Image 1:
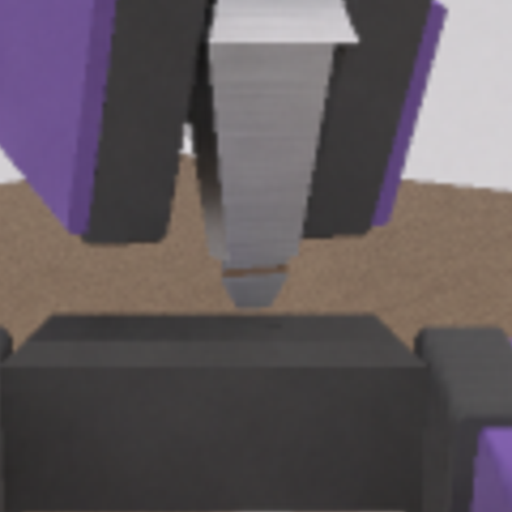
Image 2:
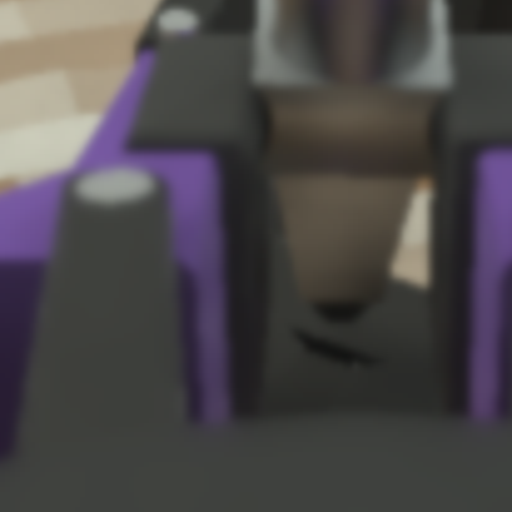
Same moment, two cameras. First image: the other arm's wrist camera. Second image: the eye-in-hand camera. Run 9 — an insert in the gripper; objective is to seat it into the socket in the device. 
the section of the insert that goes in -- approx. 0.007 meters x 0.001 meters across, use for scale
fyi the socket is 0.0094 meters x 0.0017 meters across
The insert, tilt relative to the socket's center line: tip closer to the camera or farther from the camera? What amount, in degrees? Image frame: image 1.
farther, 5 degrees
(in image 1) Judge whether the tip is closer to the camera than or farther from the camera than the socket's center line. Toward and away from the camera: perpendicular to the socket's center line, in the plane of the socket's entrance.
closer
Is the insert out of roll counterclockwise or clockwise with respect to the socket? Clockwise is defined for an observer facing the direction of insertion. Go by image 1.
counterclockwise
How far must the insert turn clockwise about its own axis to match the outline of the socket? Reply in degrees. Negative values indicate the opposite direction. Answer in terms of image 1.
25
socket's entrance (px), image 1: (250, 325)
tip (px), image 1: (252, 308)
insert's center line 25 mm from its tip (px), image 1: (254, 37)
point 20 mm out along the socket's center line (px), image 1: (251, 117)
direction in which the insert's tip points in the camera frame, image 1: [0.00, 0.95, 0.32]
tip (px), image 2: (340, 320)
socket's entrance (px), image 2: (332, 351)
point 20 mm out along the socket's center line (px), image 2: (329, 212)
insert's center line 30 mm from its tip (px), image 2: (350, 76)
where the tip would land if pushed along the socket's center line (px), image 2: (340, 332)
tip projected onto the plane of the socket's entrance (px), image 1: (252, 328)
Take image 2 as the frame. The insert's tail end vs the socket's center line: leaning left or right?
right
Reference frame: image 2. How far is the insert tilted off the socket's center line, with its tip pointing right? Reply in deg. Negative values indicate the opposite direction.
-2
